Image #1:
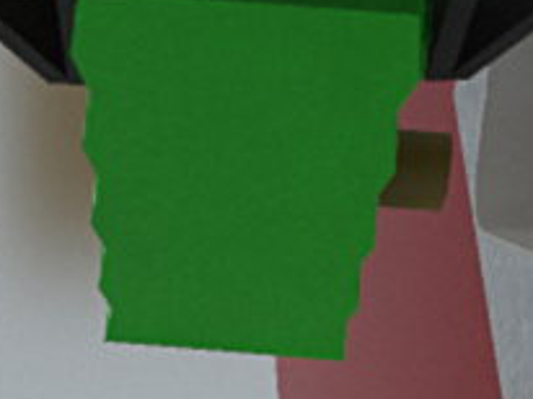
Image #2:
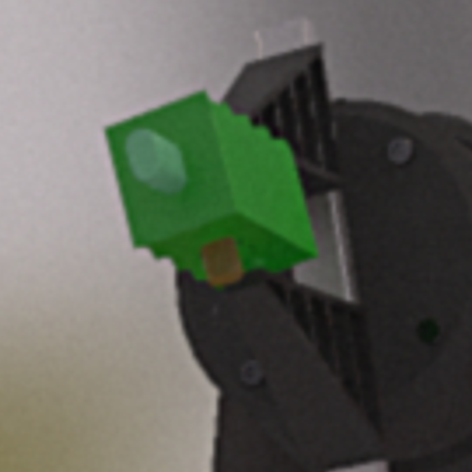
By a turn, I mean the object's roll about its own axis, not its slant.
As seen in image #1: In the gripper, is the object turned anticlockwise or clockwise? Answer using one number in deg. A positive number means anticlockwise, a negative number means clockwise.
-6

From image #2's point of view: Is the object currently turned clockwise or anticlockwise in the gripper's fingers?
Anticlockwise

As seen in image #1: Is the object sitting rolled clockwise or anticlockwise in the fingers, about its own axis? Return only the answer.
Clockwise

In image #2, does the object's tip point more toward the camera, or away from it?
Toward

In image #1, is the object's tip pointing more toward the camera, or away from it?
Away
